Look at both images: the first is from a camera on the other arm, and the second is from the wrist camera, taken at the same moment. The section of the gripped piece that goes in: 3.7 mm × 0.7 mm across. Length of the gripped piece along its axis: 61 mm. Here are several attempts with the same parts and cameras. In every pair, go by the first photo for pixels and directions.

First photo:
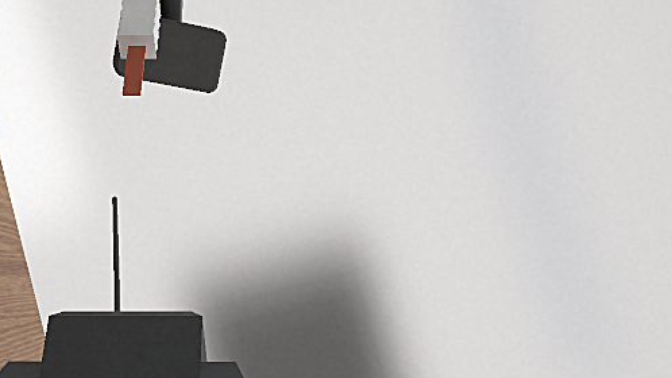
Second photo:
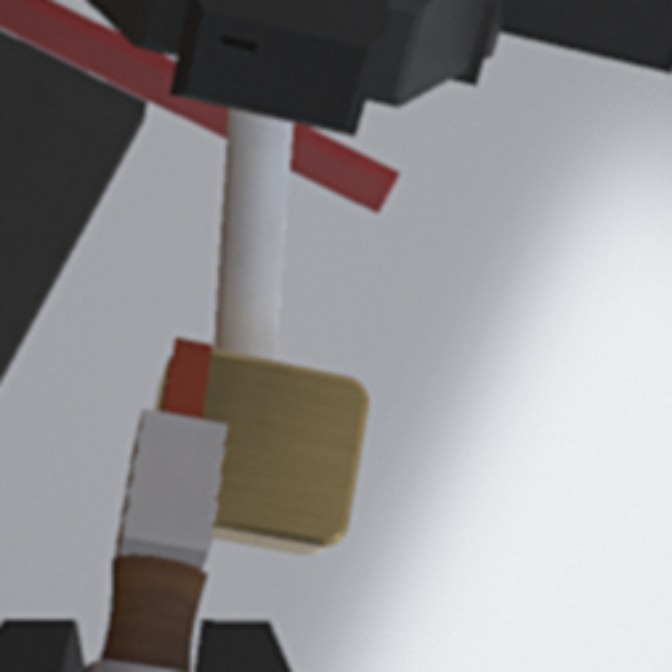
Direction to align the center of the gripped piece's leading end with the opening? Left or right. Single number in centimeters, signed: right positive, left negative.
0.0

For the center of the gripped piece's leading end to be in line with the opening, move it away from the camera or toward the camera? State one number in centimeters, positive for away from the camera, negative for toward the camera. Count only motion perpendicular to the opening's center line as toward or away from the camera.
0.0

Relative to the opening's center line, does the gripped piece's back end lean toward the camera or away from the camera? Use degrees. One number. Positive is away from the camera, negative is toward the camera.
0

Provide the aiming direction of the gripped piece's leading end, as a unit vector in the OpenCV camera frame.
[0.01, 0.82, -0.58]

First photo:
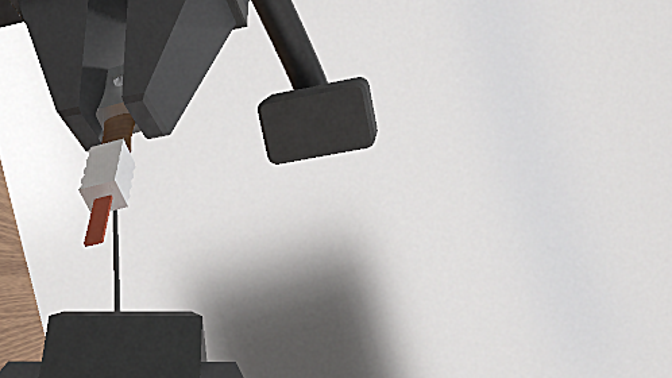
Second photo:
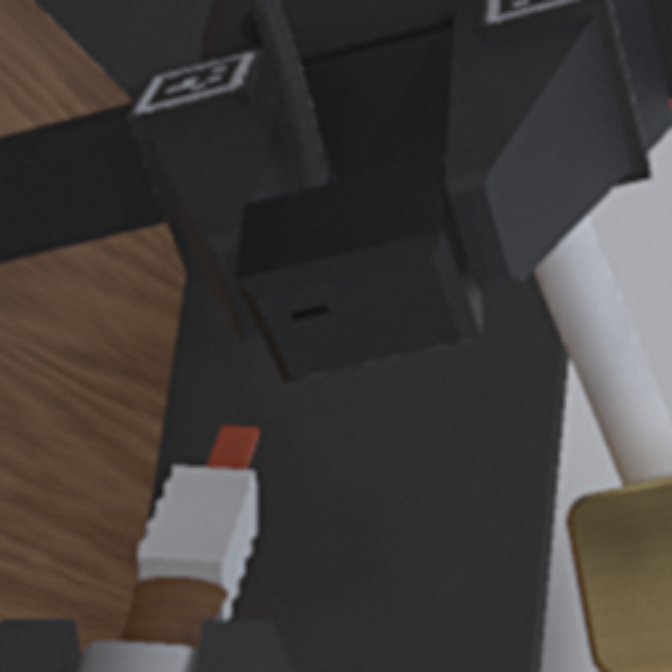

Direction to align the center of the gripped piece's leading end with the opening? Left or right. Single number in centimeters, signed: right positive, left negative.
0.4

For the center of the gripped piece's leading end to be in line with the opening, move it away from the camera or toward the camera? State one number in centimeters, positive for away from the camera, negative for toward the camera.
-0.5

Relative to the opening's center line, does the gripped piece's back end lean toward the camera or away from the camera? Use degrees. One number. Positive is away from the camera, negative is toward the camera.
16

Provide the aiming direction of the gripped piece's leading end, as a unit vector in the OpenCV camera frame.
[0.01, 0.62, -0.78]

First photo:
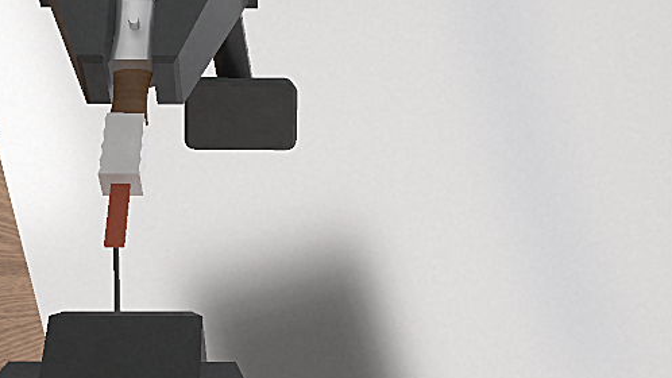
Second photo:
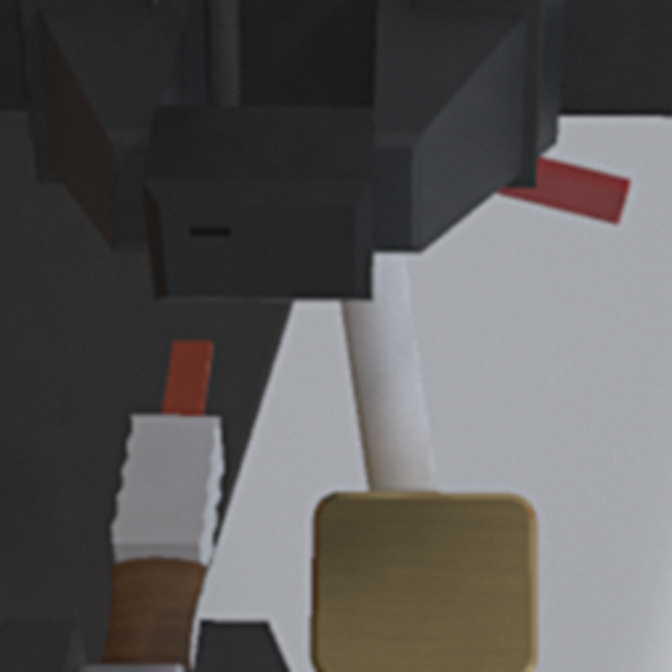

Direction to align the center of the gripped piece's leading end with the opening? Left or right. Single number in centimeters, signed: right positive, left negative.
0.0

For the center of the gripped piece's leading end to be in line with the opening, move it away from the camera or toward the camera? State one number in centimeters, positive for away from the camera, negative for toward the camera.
0.0

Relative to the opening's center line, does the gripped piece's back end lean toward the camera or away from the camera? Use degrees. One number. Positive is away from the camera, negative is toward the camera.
0

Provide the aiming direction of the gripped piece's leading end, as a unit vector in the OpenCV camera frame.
[0.01, 0.82, -0.57]

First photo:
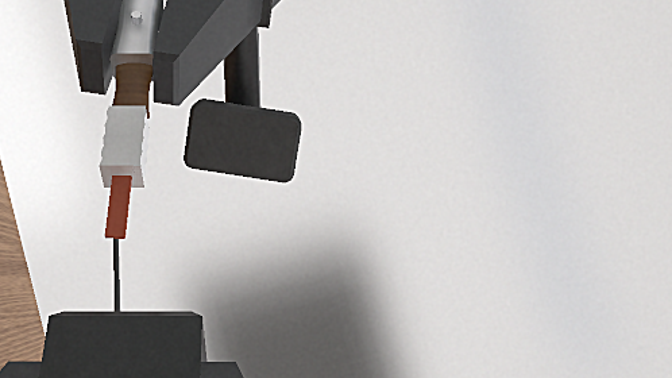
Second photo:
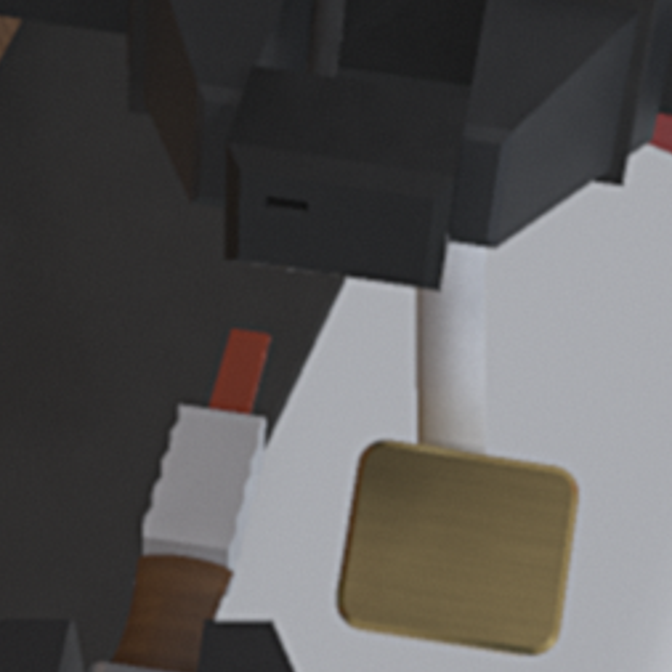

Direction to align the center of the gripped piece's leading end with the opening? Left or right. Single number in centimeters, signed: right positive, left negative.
0.0

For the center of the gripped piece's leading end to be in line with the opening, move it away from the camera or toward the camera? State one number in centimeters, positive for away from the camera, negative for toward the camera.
0.0

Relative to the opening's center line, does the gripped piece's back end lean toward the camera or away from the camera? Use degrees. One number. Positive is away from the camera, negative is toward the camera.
0

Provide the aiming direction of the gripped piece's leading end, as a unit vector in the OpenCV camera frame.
[0.01, 0.82, -0.58]

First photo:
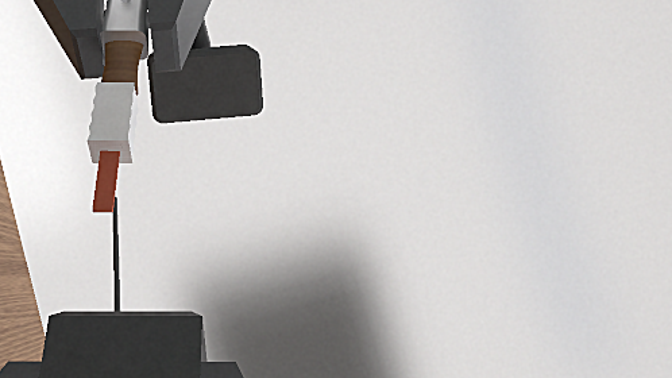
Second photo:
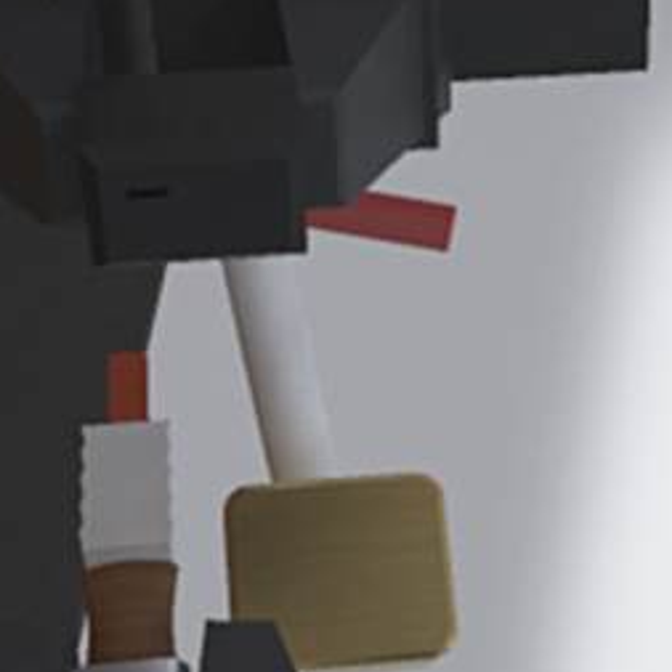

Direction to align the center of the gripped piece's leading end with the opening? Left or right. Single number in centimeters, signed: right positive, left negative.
0.3

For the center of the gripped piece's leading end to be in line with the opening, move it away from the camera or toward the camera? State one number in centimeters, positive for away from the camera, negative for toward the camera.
0.2

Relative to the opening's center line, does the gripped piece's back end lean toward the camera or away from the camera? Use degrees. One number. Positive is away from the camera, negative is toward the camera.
0

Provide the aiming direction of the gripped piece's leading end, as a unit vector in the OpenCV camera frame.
[0.01, 0.82, -0.58]

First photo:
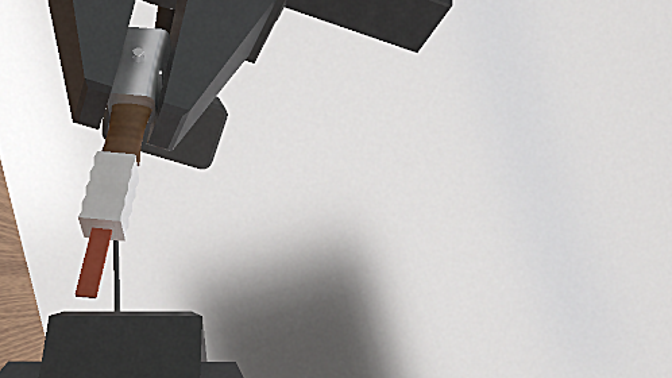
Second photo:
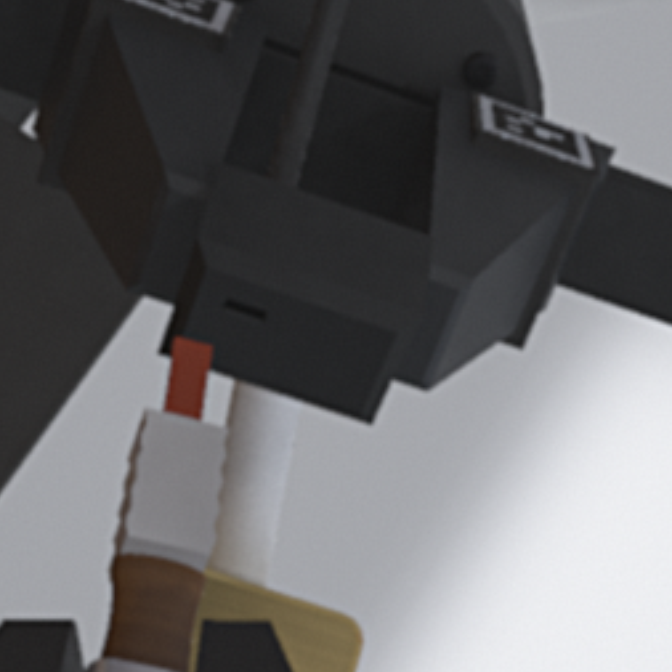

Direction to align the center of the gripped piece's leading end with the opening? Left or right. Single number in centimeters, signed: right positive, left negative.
0.4

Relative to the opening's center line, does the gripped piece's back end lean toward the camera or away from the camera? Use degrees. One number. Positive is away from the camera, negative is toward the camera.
-3

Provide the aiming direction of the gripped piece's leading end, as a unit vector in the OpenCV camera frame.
[-0.10, 0.83, -0.55]
